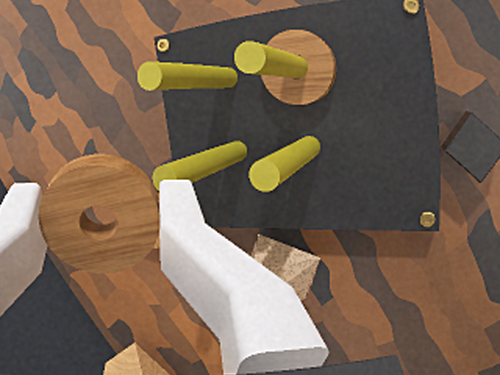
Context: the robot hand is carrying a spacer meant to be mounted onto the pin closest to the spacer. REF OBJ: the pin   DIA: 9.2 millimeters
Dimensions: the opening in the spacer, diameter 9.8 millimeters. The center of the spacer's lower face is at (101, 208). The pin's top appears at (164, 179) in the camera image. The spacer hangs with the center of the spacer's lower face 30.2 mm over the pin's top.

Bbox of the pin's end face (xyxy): [152, 165, 176, 193]
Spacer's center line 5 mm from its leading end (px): (99, 216)
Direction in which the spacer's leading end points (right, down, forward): [-0.02, -0.45, 0.89]
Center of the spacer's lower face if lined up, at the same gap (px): (105, 203)
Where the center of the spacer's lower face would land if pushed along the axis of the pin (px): (161, 183)

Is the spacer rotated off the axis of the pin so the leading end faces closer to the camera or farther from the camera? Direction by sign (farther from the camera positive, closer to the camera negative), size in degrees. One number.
27

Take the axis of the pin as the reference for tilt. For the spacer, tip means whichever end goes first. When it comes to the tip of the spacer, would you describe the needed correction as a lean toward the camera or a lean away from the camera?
Toward

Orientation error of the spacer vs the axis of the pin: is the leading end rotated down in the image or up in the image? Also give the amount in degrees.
Up, 22°

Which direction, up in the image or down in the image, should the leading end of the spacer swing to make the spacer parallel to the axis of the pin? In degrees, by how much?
Down, 22°

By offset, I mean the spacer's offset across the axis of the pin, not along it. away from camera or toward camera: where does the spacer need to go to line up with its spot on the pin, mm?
toward camera, 1.7 mm

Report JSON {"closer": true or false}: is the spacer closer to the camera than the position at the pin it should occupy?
{"closer": false}
